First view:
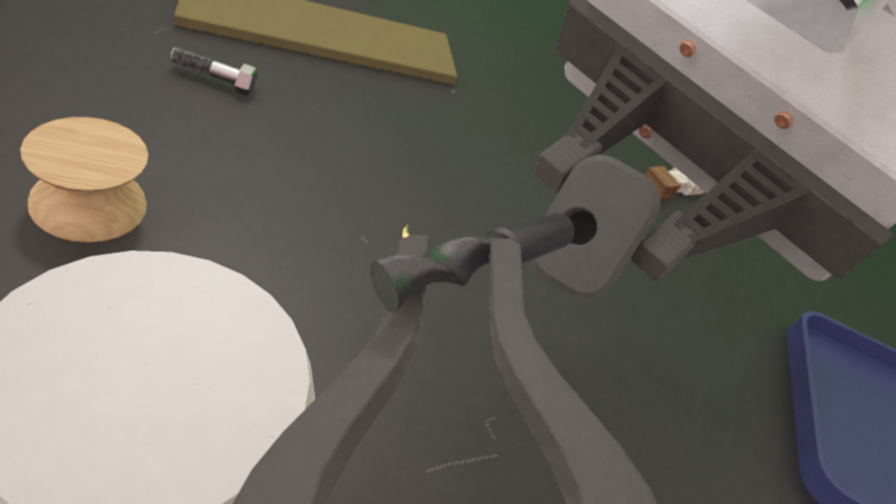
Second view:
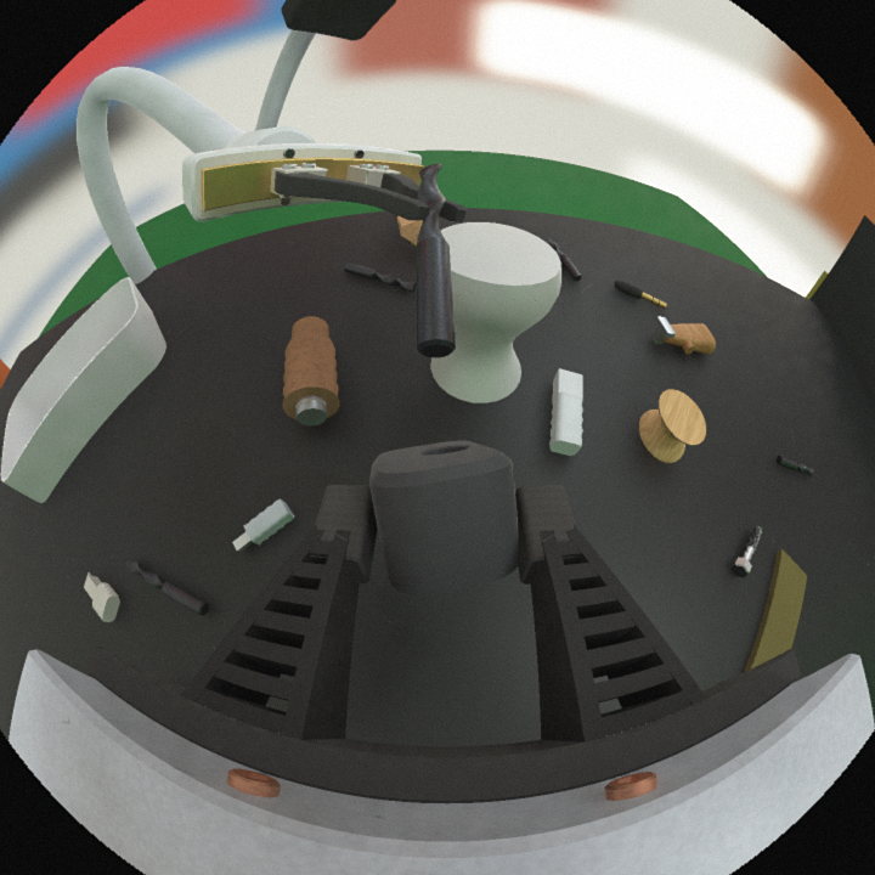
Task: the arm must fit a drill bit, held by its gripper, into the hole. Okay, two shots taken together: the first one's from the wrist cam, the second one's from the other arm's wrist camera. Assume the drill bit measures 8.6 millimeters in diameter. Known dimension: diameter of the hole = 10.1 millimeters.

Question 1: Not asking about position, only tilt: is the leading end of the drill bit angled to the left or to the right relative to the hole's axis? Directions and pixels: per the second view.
left

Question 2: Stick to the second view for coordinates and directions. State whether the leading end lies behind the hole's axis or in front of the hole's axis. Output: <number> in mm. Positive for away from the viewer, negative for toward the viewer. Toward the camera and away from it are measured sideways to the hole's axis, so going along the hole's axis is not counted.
2.9

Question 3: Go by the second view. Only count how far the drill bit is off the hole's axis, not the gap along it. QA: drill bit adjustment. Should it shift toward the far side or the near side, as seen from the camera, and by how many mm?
Near side, 2.9 mm

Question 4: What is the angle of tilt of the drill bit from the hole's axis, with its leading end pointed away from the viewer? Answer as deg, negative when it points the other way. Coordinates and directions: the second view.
-16

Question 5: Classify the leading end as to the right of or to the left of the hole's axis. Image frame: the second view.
right
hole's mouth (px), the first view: [577, 226]
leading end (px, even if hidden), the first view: [558, 230]
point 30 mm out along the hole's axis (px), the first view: [566, 223]
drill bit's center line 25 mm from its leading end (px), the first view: [513, 244]
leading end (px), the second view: [436, 351]
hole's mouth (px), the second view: [444, 449]
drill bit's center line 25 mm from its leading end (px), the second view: [433, 265]
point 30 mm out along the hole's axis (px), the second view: [425, 311]
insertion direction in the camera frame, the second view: [0.14, 0.99, 0.09]
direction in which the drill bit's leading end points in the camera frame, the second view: [0.03, 0.98, -0.18]
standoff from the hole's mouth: 21.3 mm
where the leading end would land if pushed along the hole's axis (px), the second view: [449, 447]
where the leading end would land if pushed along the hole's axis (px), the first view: [567, 231]
